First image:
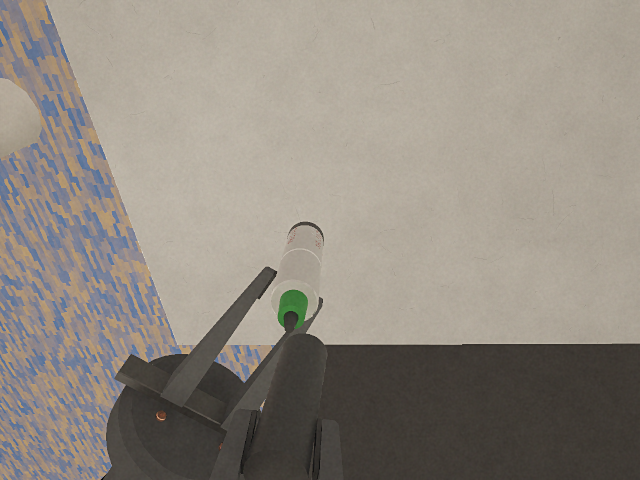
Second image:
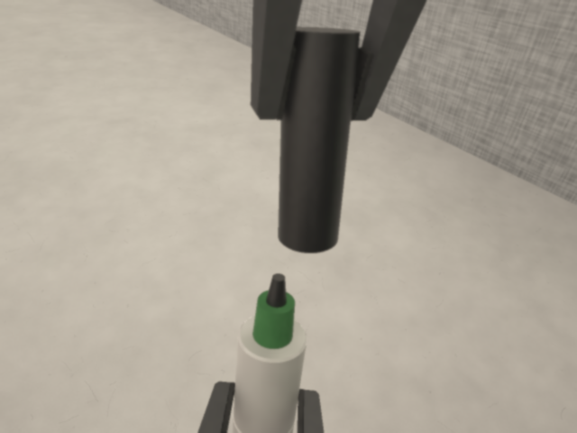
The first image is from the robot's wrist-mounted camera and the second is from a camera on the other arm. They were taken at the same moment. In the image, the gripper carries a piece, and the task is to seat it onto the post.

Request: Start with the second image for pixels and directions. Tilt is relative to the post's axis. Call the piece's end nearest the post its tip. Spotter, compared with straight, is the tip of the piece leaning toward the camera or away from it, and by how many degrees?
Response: Away from the camera, 2.4°

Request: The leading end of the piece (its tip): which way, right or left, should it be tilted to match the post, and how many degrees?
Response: Left, 3.4°

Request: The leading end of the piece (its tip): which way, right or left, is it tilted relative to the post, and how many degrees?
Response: Right, 3.4°

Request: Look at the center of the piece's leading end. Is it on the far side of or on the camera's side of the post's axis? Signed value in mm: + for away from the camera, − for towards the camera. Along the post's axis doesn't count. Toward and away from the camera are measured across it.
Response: 2.1
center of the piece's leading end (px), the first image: (304, 352)
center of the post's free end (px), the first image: (289, 328)
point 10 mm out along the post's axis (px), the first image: (285, 345)
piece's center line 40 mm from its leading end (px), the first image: (281, 451)
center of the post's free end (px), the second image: (278, 277)
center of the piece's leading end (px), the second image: (307, 237)
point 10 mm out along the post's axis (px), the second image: (282, 242)
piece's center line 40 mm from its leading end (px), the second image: (319, 66)
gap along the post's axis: 11.1 mm
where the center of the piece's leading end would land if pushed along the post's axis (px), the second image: (302, 275)
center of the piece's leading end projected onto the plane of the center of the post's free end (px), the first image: (306, 333)
